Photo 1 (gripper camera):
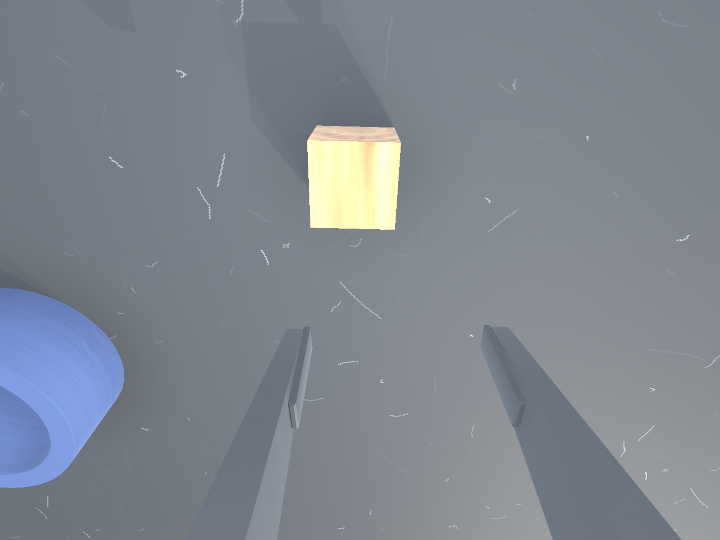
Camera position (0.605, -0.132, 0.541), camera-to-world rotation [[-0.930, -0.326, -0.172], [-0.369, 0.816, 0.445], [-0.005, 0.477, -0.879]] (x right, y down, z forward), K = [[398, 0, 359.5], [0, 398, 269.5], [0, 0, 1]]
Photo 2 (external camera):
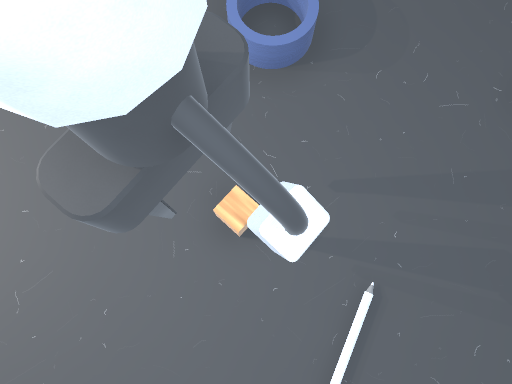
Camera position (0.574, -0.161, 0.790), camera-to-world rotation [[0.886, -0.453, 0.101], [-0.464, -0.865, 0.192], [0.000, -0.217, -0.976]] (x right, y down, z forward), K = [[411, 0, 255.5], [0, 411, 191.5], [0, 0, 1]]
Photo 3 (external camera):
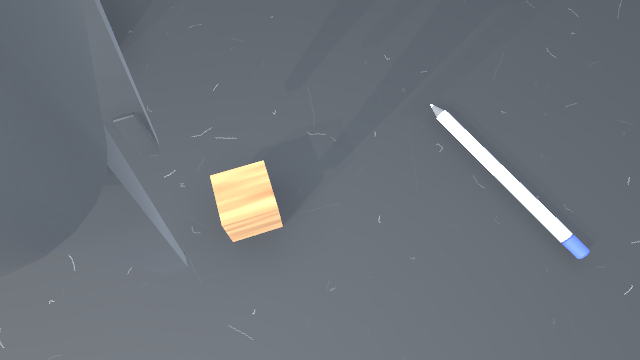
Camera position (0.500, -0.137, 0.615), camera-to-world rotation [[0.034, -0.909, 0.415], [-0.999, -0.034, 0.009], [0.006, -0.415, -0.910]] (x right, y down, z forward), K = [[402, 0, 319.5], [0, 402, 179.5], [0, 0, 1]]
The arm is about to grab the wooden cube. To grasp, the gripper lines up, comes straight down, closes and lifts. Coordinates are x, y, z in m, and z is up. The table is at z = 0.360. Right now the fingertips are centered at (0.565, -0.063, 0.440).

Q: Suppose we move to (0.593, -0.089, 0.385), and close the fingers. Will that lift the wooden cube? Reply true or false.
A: true
